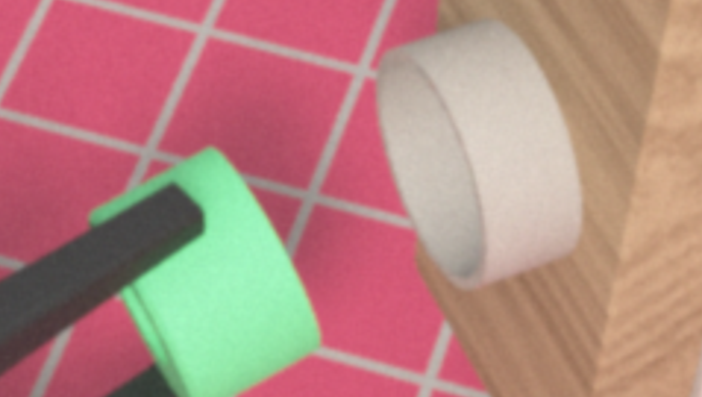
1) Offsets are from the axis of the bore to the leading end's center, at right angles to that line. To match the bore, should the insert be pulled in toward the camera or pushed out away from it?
Pulled in
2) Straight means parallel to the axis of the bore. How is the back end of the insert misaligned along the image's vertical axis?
Tilted down
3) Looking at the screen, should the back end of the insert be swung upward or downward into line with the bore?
upward
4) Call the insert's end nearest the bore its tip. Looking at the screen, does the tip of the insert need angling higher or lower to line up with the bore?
Lower
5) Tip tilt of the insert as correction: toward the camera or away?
As correction, the tip should be tilted 6° away from the camera.
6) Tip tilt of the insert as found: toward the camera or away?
As found, the tip is tilted 6° toward the camera.
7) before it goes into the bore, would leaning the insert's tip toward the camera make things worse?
yes
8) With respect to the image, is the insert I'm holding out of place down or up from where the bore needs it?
down
